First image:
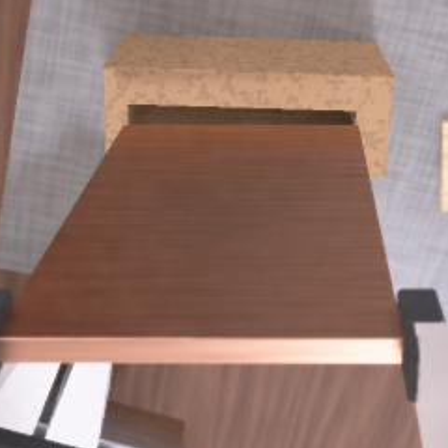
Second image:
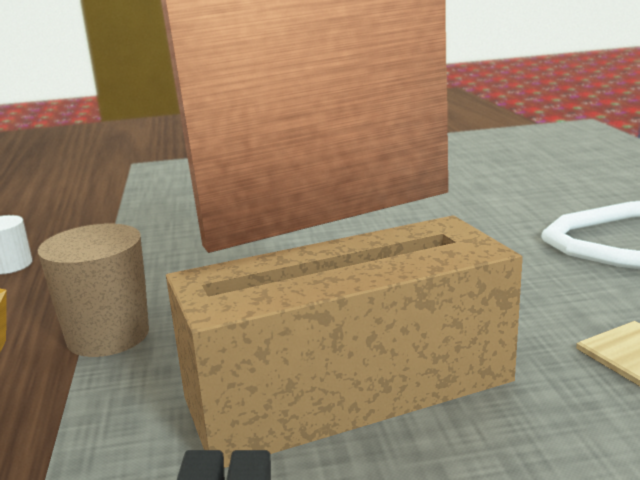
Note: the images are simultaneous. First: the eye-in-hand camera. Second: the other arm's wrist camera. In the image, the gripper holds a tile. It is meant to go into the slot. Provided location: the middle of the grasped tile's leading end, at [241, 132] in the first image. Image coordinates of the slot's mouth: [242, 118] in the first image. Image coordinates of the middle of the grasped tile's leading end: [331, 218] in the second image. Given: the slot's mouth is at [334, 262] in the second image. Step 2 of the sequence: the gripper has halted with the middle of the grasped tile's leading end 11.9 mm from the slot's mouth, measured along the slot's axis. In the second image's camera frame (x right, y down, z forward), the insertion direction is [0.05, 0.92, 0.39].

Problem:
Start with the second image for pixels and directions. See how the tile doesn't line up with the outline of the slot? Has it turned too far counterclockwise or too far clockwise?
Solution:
counterclockwise
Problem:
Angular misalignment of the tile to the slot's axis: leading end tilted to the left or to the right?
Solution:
right
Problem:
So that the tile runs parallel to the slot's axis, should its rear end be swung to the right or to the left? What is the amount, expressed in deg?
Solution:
right, 2 degrees
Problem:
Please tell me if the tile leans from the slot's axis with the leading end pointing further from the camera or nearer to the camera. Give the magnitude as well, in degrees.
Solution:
further, 1 degree
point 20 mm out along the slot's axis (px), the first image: [239, 146]
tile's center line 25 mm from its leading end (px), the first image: [233, 172]
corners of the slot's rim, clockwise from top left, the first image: [127, 104], [356, 110], [355, 132], [127, 125]
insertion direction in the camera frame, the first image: [-0.04, -0.31, 0.95]
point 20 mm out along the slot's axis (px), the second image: [330, 187]
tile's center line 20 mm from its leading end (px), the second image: [325, 139]
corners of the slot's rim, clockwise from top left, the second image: [201, 285], [442, 233], [456, 242], [208, 296]
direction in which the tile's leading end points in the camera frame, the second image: [0.09, 0.91, 0.40]
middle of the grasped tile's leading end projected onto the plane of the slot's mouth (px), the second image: [334, 261]
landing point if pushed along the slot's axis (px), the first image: [243, 116]
